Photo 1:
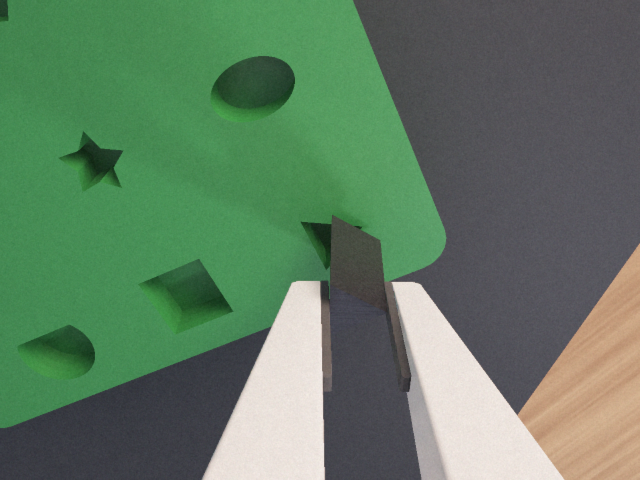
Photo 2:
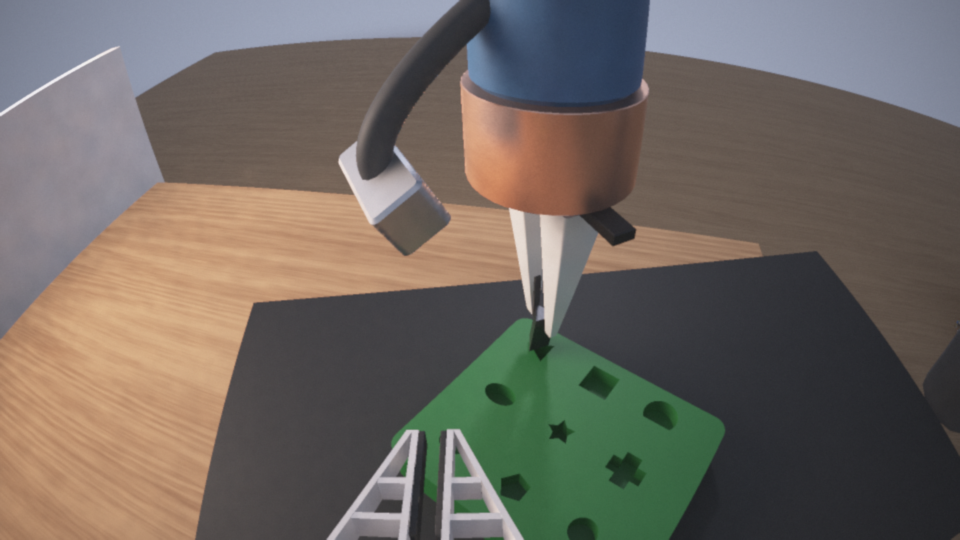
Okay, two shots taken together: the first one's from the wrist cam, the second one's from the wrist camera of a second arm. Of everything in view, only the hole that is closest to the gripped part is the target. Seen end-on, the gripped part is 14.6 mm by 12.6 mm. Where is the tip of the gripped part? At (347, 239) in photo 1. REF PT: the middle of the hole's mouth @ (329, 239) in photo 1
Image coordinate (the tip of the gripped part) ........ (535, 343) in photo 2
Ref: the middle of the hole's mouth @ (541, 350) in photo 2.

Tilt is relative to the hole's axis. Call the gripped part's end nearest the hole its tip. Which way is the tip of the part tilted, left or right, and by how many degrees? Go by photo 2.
Left, 5.9 degrees
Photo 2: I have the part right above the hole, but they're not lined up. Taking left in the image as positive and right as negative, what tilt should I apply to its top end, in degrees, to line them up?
5.9°
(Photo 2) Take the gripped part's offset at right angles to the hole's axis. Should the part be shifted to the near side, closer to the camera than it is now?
Yes
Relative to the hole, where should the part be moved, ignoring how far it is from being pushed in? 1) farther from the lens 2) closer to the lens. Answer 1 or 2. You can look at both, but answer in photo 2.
2
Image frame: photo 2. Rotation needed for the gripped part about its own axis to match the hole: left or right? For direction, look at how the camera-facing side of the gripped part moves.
right
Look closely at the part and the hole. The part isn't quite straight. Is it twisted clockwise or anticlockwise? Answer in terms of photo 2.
clockwise
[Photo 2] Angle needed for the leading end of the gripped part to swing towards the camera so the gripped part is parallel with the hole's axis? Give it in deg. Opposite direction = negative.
-1.1
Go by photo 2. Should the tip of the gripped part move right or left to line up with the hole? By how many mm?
4 mm right
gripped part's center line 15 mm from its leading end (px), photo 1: (348, 275)
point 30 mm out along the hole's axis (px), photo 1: (333, 307)
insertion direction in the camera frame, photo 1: [-0.02, -0.48, 0.88]
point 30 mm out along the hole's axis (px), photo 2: (544, 317)
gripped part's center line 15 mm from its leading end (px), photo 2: (539, 327)
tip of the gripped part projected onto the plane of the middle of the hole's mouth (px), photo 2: (535, 346)
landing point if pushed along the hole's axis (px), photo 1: (346, 233)
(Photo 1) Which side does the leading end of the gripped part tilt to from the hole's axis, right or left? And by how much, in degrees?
2.9° right
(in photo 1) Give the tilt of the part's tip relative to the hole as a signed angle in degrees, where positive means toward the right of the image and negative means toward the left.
+2.9°
